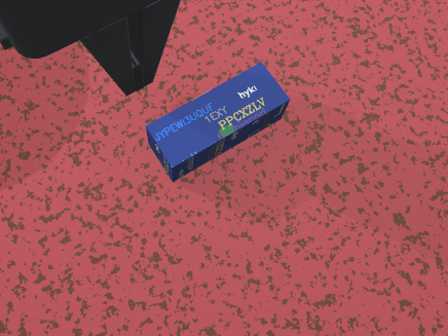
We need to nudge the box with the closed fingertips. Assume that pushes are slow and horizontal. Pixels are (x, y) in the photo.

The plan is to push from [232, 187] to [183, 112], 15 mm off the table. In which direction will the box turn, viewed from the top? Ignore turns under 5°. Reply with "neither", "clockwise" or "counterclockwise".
clockwise
